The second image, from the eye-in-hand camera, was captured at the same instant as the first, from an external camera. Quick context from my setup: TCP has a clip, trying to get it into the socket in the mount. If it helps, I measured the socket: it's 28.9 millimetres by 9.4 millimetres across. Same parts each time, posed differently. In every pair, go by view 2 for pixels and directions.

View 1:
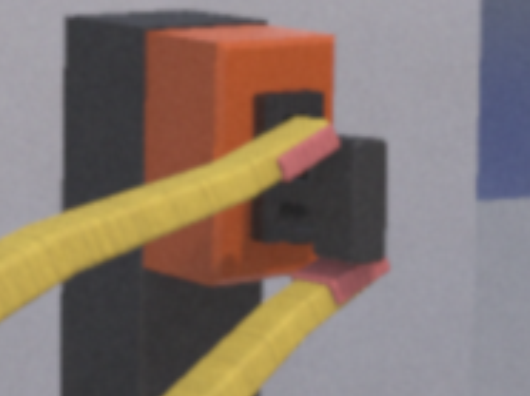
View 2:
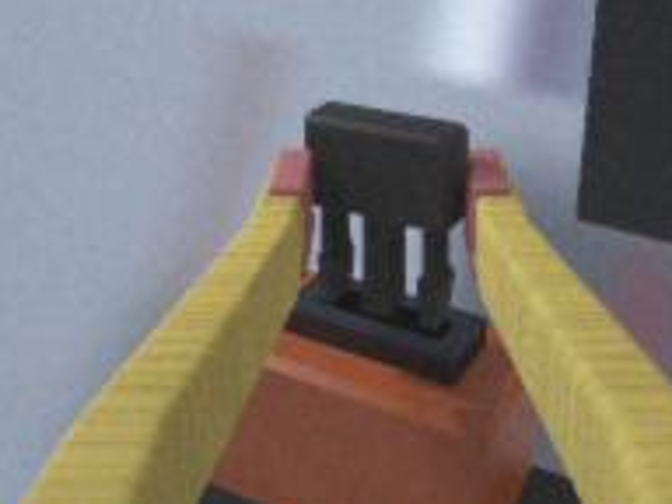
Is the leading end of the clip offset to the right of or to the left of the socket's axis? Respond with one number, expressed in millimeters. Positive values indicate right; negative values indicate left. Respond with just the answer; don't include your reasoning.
0
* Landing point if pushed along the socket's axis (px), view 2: [381, 338]
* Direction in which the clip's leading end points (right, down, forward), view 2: [0.00, 0.97, 0.25]

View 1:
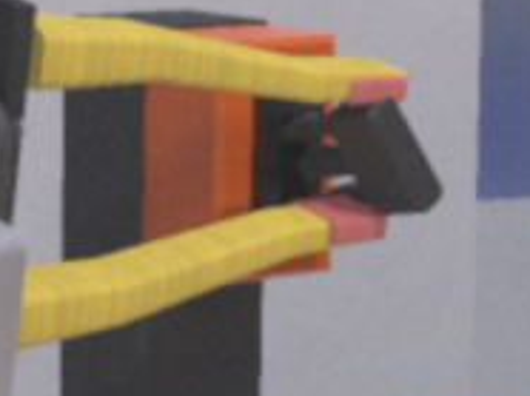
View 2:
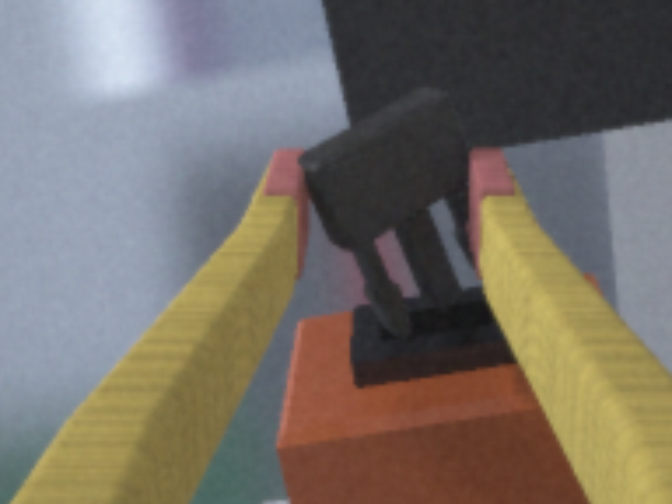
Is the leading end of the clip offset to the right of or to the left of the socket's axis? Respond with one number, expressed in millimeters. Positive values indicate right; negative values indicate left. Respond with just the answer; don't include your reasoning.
-1
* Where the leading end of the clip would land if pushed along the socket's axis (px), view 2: [445, 310]
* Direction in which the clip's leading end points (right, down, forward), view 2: [0.36, 0.91, 0.22]

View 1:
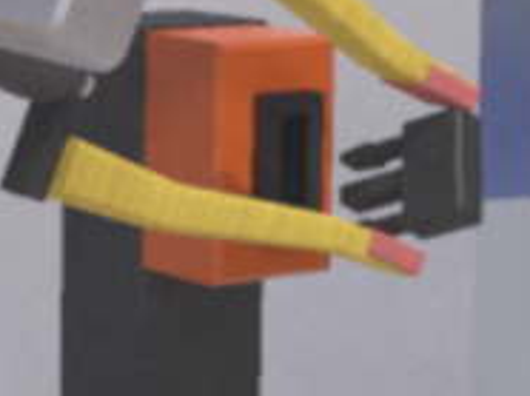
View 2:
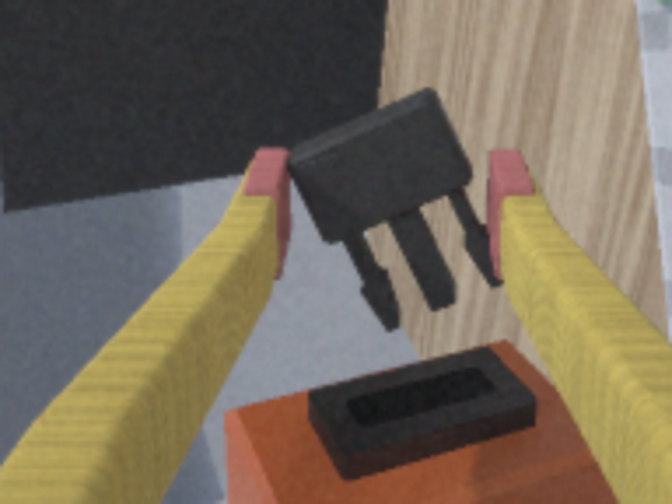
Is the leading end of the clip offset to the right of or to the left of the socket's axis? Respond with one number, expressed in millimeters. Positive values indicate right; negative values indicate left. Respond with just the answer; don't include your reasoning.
4
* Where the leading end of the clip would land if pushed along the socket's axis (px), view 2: [443, 374]
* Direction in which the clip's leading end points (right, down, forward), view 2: [0.43, 0.90, 0.12]
